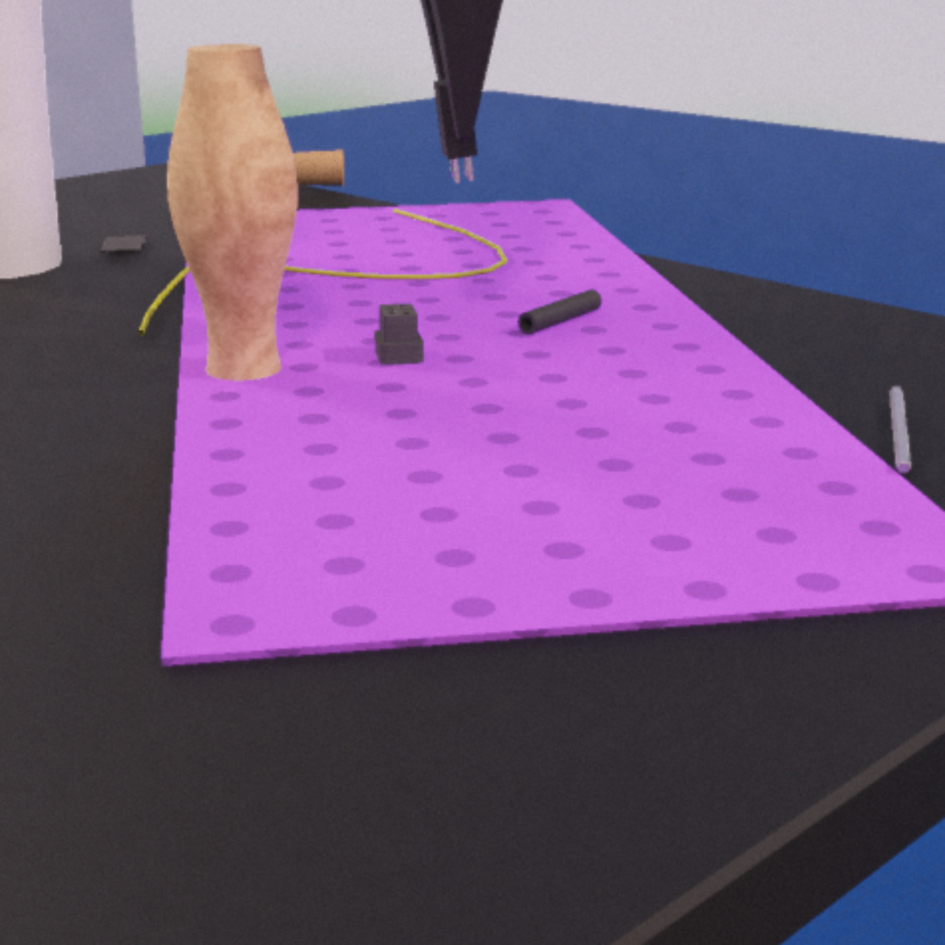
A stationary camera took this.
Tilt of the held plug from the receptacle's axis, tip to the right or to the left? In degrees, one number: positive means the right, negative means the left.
7

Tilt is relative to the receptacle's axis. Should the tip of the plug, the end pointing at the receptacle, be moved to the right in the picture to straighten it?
No

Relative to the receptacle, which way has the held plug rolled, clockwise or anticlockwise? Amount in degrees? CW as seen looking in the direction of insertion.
Unclear from this view: probably between 6° clockwise and 24° anticlockwise. A closer look or another angle would help.

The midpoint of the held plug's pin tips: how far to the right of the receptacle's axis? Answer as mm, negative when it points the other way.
24.6

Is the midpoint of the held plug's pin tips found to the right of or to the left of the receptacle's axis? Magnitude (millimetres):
24.6 mm right

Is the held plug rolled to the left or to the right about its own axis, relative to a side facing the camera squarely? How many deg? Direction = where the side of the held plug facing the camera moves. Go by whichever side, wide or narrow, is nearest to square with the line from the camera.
Unclear from this view: probably between 3° left and 27° right. A closer look or another angle would help.

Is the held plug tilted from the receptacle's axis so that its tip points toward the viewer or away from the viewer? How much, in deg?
1° away

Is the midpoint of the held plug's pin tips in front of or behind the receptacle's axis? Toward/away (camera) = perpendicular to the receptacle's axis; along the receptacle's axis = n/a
Behind

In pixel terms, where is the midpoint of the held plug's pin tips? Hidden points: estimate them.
(462, 178)

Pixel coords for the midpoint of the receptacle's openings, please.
(398, 309)

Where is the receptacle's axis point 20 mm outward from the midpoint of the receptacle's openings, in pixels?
(397, 256)

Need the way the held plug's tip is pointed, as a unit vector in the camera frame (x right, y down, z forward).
[0.13, 0.91, 0.39]

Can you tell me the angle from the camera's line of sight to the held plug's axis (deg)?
78

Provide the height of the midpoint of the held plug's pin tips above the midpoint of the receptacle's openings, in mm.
44.7

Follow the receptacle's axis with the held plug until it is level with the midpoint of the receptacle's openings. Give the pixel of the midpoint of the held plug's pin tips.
(463, 295)

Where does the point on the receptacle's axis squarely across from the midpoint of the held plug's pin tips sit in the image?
(395, 189)

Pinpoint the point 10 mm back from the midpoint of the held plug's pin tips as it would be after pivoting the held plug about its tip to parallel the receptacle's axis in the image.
(462, 151)
